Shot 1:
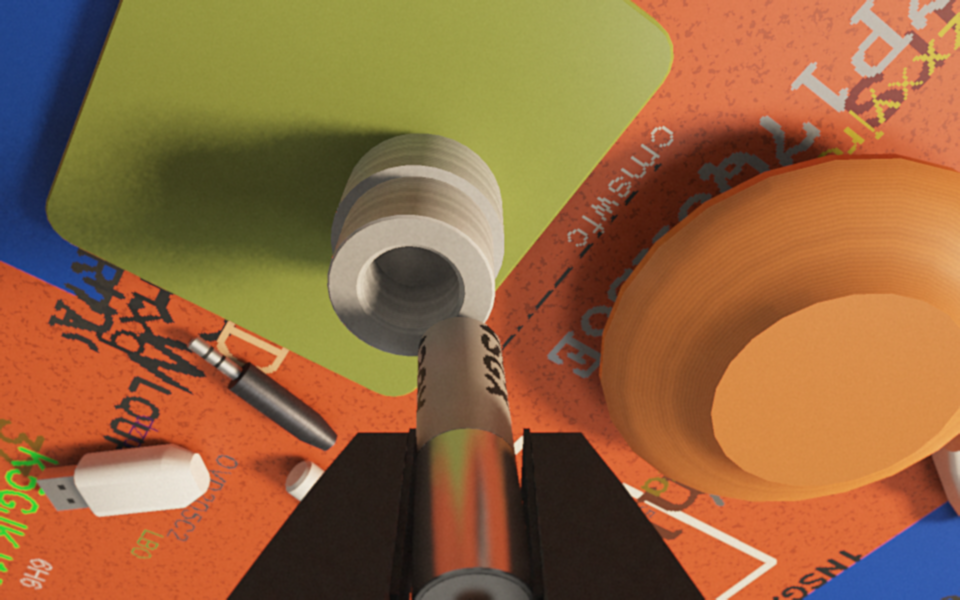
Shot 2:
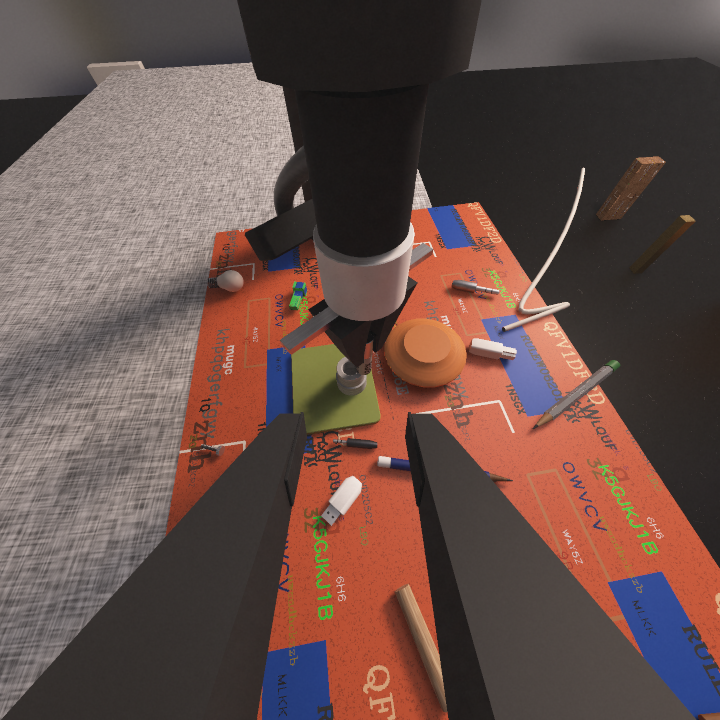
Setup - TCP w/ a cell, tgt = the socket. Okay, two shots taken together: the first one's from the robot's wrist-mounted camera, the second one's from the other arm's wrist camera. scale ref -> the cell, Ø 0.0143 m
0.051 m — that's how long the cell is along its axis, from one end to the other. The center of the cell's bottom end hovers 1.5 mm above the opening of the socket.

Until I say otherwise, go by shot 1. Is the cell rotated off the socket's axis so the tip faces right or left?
Left
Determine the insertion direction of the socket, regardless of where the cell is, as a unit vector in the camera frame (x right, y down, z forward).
[0.00, -0.54, 0.84]
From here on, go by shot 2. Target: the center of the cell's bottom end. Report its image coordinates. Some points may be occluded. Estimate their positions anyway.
(363, 369)
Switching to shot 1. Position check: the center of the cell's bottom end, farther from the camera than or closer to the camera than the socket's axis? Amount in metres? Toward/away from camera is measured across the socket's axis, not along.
Farther, 0.010 m
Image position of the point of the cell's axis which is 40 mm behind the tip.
(469, 538)
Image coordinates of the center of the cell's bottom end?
(459, 350)
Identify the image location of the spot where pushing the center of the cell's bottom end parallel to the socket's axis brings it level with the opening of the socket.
(459, 344)
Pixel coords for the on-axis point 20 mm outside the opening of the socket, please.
(399, 366)
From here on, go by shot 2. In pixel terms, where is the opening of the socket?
(350, 367)
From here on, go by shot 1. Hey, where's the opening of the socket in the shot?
(411, 291)
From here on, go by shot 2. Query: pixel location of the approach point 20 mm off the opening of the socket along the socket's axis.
(349, 356)
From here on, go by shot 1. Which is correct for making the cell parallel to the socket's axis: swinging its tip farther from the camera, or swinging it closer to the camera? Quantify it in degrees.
Closer, 1°
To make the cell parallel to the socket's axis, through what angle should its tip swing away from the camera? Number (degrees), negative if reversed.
-1
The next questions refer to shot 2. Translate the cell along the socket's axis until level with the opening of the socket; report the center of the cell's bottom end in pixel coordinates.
(363, 369)
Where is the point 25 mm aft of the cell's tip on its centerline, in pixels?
(364, 354)
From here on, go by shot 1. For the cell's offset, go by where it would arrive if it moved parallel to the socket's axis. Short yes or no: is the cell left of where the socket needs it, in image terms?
No
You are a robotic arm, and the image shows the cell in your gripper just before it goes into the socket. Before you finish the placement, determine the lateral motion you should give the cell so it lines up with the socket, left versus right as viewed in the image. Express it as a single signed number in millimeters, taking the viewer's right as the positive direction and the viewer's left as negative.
-9 mm
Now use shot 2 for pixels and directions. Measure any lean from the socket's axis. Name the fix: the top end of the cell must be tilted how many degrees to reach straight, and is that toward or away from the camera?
3 degrees toward the camera
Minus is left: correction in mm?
-13 mm
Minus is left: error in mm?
13 mm
